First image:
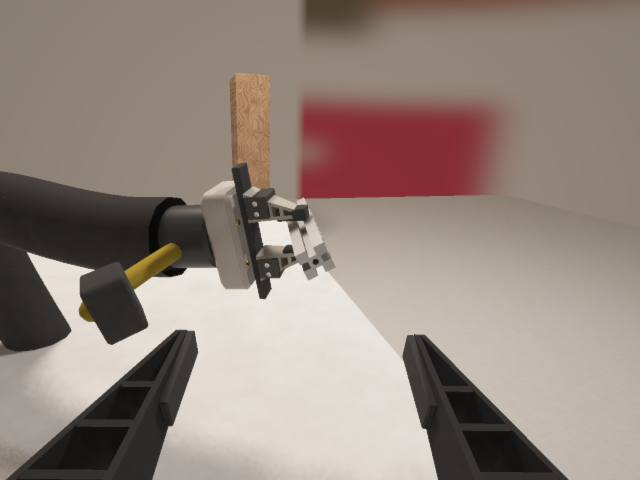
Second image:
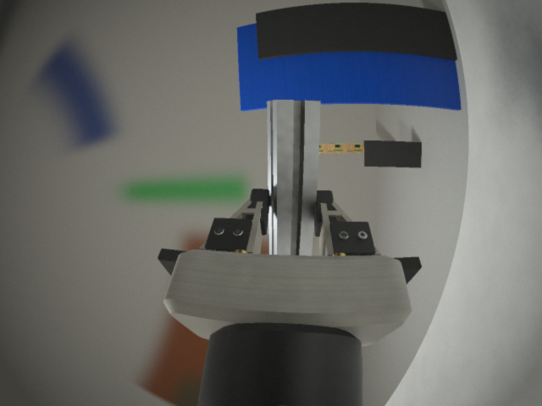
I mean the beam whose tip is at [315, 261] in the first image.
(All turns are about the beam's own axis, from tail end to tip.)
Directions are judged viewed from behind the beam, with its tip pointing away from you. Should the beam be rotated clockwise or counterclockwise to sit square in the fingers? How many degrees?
18° counterclockwise
